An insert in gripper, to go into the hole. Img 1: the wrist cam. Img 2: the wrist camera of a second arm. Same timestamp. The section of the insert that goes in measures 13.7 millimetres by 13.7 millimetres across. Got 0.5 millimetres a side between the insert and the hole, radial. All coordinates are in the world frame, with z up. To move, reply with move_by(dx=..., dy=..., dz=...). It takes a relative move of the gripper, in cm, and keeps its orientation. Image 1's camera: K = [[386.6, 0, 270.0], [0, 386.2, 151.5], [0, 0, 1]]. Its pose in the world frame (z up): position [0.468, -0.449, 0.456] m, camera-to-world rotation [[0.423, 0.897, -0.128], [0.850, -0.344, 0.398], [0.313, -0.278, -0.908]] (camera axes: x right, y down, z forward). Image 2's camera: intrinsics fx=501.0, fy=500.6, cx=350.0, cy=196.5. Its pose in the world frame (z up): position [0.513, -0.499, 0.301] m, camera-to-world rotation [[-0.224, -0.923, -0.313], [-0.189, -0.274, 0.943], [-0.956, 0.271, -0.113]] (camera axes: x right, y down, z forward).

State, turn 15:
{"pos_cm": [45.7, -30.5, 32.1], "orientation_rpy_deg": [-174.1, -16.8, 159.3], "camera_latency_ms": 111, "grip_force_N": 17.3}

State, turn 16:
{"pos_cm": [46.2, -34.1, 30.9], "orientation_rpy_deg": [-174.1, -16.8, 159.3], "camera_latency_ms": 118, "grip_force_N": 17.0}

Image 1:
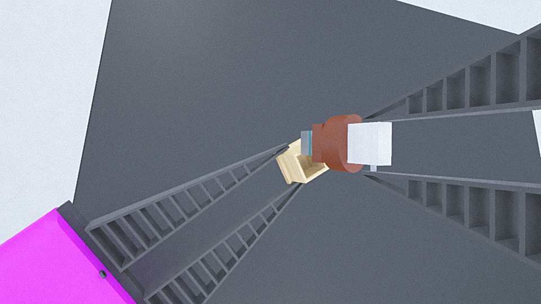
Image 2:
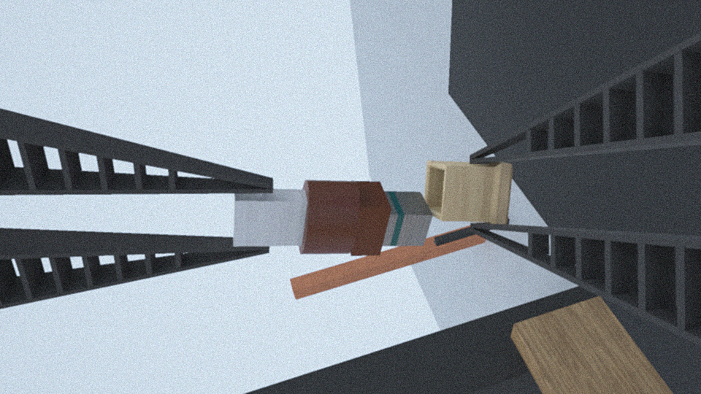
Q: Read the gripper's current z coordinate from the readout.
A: 30.9
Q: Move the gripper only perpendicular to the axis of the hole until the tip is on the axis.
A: move_by(dx=1.1, dy=-0.2, dz=-0.3)
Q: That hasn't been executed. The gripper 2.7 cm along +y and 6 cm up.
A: move_by(dx=0.0, dy=2.7, dz=6.0)
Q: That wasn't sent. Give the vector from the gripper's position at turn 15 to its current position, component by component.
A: [0.5, -3.6, -1.2]
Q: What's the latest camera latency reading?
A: 118 ms
